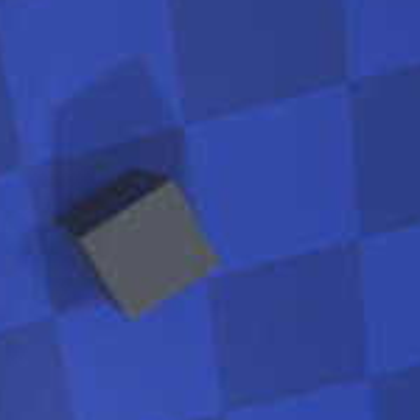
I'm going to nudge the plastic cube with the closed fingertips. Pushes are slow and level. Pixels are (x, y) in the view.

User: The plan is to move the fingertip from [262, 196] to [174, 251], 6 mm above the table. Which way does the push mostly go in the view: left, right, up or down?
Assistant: left

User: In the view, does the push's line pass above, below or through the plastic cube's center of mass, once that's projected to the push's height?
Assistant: Below it

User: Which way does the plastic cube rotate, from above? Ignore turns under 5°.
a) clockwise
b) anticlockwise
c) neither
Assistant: a
